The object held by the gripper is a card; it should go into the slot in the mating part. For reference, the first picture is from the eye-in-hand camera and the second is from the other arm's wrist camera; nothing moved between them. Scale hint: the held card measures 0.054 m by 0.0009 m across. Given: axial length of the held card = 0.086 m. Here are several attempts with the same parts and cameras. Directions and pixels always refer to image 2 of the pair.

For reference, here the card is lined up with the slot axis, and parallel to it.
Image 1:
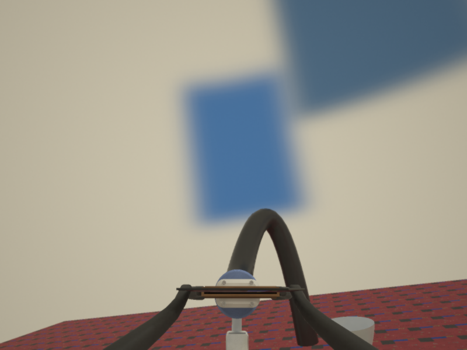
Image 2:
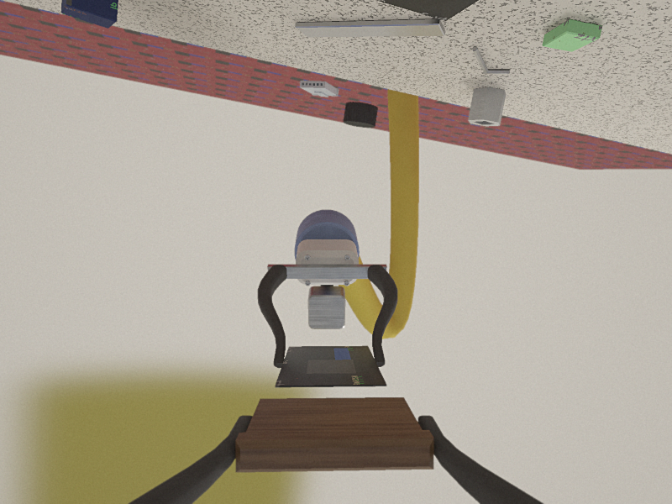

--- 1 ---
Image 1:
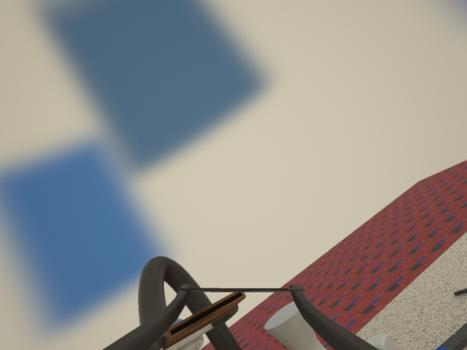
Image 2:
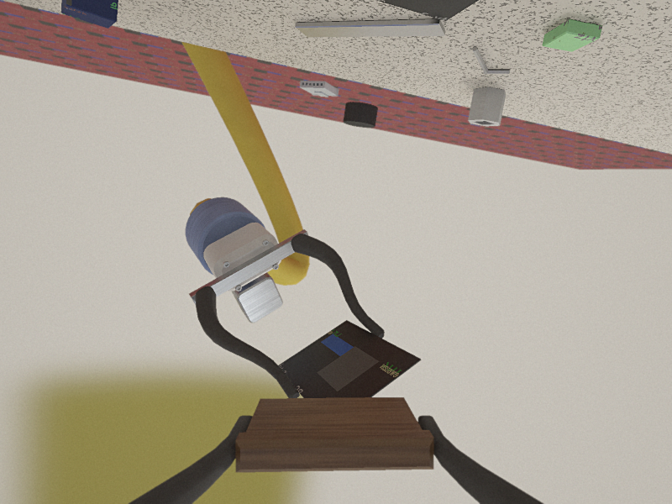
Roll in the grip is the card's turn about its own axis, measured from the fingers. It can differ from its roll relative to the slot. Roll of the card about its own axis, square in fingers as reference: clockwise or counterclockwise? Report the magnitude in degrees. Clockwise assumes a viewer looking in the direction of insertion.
0 deg

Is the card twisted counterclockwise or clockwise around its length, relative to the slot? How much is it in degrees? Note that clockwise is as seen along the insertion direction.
clockwise, 28 deg

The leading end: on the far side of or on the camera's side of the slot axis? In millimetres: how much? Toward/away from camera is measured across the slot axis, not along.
far side, 4.9 mm

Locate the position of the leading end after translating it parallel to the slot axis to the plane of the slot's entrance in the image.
(382, 405)

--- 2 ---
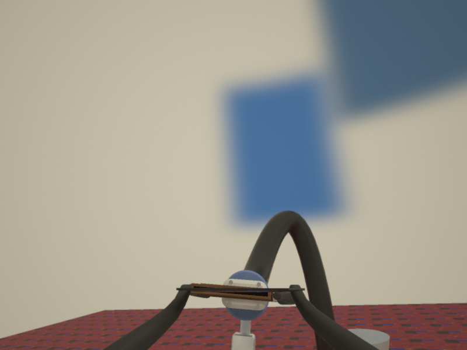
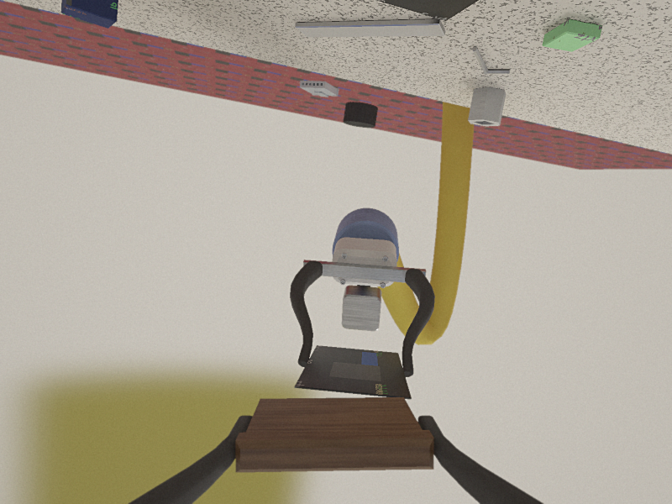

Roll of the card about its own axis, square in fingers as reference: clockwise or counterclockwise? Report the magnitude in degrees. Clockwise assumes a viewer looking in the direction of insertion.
0 deg

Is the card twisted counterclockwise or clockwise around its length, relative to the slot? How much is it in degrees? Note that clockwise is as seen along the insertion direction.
counterclockwise, 4 deg

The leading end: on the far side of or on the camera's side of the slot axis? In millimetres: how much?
far side, 1.5 mm

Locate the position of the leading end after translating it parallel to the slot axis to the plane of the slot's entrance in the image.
(355, 406)
